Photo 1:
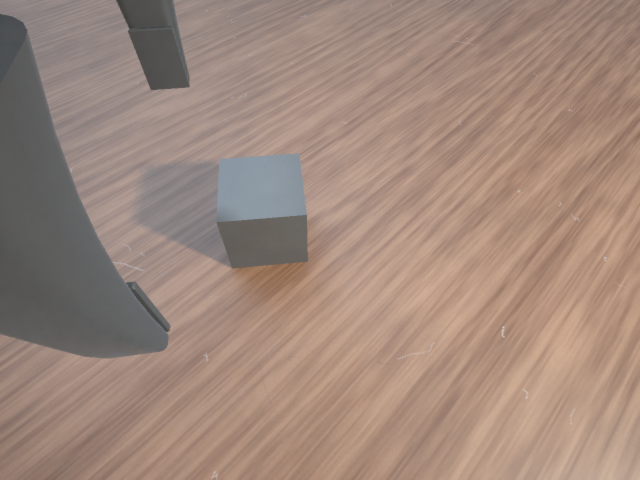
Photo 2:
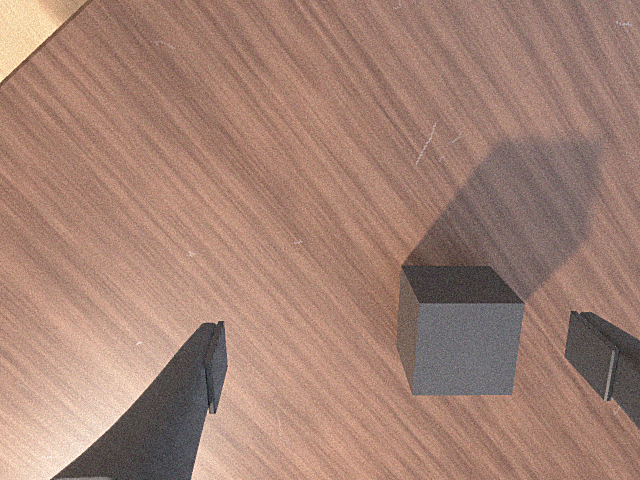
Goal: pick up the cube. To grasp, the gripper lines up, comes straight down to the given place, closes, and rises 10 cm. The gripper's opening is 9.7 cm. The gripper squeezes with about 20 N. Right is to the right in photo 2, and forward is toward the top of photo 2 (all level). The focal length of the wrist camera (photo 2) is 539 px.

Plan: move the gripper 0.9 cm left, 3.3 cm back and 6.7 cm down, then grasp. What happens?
A finger hits the cube on the way in.

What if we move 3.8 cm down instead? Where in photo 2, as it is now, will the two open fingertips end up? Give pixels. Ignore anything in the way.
(240, 290) and (515, 282)

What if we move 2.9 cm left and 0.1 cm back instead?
(122, 347) and (465, 336)
